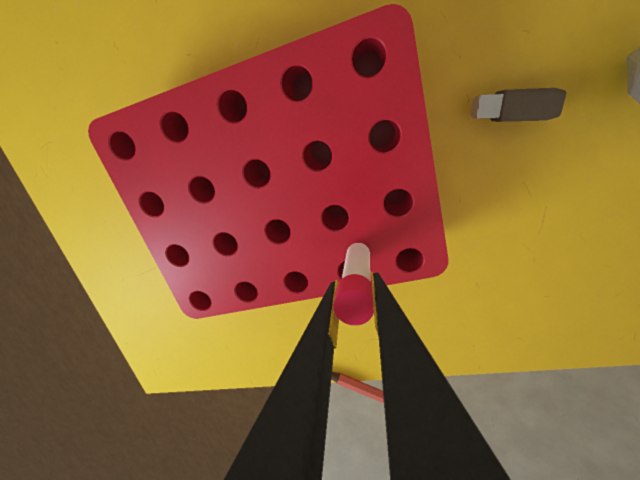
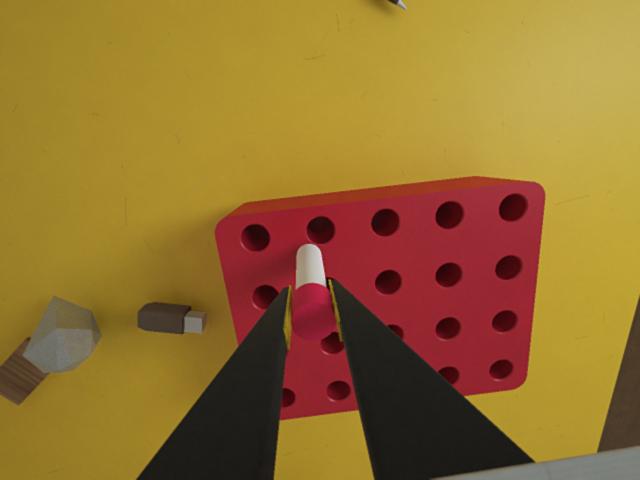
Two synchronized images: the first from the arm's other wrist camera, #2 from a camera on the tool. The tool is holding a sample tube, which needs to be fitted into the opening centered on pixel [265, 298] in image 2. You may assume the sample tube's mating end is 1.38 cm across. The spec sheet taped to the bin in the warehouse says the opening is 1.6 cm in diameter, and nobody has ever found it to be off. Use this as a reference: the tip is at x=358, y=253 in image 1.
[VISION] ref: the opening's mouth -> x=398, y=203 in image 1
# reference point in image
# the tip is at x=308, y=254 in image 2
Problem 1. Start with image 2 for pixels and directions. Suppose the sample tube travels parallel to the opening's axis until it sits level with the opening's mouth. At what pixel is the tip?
x=308, y=253

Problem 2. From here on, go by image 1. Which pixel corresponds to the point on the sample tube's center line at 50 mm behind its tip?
x=355, y=292

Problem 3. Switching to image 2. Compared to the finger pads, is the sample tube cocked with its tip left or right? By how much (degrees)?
0°

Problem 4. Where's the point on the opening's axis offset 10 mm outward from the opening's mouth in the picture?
x=263, y=306

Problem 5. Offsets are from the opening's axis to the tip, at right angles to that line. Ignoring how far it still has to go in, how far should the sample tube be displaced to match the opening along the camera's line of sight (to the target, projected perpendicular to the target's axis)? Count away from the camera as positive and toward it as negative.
+31.1 mm

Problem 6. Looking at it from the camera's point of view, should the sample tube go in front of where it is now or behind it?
behind

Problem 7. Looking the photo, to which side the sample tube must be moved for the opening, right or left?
Left

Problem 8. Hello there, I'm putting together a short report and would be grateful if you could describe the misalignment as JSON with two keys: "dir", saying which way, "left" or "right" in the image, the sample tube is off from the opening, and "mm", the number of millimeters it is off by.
{"dir": "right", "mm": 21.2}

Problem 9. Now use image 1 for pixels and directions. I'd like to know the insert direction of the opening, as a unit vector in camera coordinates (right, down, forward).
[0.13, -0.38, 0.91]

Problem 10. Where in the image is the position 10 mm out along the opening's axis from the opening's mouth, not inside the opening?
x=400, y=208

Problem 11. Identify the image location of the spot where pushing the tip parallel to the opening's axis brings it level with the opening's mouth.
x=358, y=251

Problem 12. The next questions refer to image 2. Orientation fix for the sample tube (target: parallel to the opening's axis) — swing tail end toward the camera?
yes

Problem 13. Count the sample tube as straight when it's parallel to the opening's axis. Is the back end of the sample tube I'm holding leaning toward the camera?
No.
